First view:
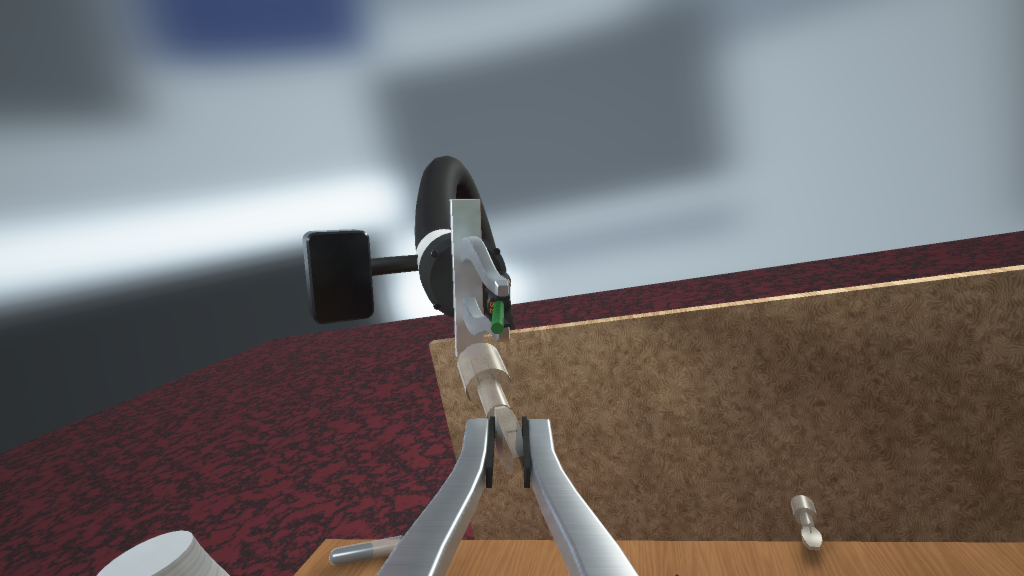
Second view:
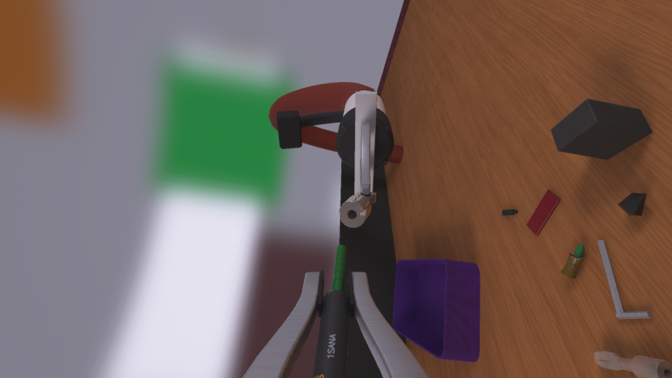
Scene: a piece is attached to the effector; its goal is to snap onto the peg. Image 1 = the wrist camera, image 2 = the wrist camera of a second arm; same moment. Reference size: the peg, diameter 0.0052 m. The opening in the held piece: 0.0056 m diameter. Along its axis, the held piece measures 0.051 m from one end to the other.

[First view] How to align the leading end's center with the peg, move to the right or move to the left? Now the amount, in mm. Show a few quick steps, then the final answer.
Leading end at [478, 360], peg at [497, 328]
Gap along the axis ≈ 22.2 mm
Pushed straight on, it lands at [481, 339]
Its miss has a component of 14.0 px to the left
Scale that way ≈ 2.38 px/mm
Offset = 14.0 / 2.38 = 5.9 mm
Final answer: 5.9 mm right
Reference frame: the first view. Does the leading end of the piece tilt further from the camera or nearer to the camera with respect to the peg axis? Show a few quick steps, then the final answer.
Leading end at [478, 360]
50 mm back along its center line: [516, 461]
If it were straight, that would be at [466, 433]
The difference has a component of 29.0 px further from the camera
At about 3.15 px/mm, that's 29.0 / 3.15 = 9.2 mm
Its rear end leans asin(9.2 / 50) = 11° that way, so its leading end points nearer to the camera
Final answer: nearer
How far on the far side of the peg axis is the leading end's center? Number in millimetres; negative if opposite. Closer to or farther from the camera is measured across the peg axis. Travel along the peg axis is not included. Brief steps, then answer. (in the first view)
The first view: leading end at [478, 360], peg at [497, 328]
The second view: leading end at [352, 214], peg at [341, 248]
Let g be the gap along the axis, d the offset away from the first view's camera, and s the offset to the right in the first view
s ≈ -5.9 mm
In the first view it looks 12.4 mm out along the axis: 0.34 g + 0.94 d + 0.04 s = 12.4
In the second view it looks 19.7 mm out along the axis: 0.65 g + 0.15 d - 0.74 s = 19.7
Solving: g = 22.4 mm, d = 5.4 mm
Final answer: 5.4
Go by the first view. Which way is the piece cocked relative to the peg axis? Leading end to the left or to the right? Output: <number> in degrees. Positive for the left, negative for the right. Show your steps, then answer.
Leading end at [478, 360]
50 mm back along its center line: [516, 461]
If it were straight, that would be at [466, 433]
The difference has a component of 53.5 px to the right
At about 3.56 px/mm, that's 53.5 / 3.56 = 15.0 mm
Its rear end leans asin(15.0 / 50) = 17° that way, so its leading end points to the left
Final answer: 17
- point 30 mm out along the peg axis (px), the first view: [495, 356]
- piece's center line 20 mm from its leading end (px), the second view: [359, 205]
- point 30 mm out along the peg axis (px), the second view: [344, 216]
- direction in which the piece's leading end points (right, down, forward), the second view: [-0.30, 0.22, -0.93]
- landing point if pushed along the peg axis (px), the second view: [350, 239]
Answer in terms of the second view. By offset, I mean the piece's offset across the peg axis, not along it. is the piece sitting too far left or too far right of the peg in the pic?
too far right
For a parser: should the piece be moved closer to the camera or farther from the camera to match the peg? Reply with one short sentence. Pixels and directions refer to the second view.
It should be moved farther from the camera.
